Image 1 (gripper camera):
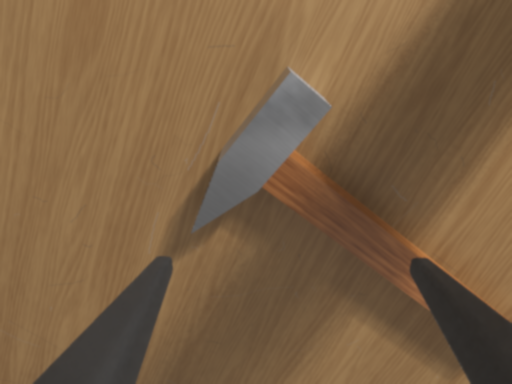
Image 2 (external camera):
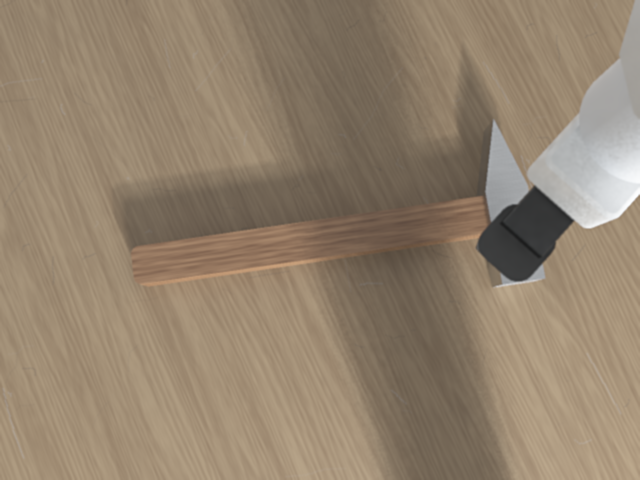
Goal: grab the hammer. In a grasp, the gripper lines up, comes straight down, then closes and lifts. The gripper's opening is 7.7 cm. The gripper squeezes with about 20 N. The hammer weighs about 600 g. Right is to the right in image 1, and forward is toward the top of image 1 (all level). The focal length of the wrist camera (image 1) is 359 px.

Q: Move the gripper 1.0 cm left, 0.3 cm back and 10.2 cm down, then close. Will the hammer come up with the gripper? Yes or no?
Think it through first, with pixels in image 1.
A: Open fingertips: (194, 164) and (325, 164)
Their height above the table: 1.6 cm
Way in: clear.
The fingers overlap it by 1.2 cm from their tips.
They meet a corner or a slope.
That's too steep for friction to hold.
Answer: No

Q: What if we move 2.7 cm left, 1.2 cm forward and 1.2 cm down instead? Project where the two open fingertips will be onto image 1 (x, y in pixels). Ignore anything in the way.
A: (97, 212) and (322, 213)
